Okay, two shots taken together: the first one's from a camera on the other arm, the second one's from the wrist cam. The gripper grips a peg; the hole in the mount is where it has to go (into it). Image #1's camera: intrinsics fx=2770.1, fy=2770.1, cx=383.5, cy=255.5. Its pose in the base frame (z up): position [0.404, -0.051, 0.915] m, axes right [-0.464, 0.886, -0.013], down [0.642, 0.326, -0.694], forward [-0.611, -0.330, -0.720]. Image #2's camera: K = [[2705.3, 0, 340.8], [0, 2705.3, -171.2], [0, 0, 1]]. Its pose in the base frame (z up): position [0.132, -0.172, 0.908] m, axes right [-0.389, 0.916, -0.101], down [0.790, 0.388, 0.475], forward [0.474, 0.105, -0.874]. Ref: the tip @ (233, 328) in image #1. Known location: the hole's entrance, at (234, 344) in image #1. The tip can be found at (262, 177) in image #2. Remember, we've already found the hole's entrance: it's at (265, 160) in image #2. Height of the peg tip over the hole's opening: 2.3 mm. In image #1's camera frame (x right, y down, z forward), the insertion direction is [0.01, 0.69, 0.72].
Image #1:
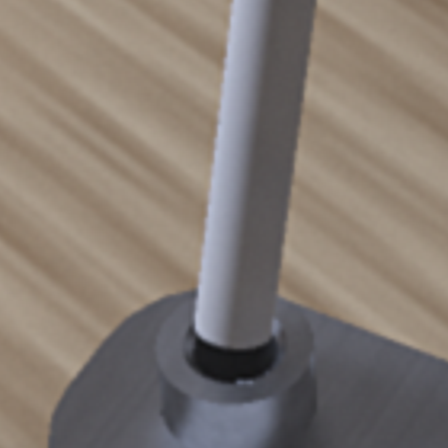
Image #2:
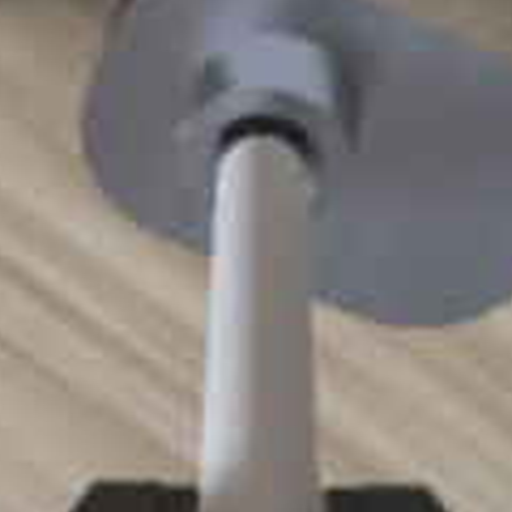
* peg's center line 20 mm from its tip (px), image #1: (258, 131)
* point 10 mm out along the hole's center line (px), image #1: (229, 269)
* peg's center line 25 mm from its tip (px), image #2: (261, 285)
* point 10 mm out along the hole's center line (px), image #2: (250, 234)
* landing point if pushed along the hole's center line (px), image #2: (265, 161)
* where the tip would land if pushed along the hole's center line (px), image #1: (234, 345)
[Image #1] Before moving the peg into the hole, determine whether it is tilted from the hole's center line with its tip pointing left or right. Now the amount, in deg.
10° left
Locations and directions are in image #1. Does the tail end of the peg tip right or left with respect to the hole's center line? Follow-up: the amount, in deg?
10° right
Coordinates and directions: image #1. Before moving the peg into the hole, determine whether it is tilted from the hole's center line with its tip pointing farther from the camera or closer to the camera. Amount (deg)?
16° closer
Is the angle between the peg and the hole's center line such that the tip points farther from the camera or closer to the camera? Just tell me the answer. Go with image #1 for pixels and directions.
closer
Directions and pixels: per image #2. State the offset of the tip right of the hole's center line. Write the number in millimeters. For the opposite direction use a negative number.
0
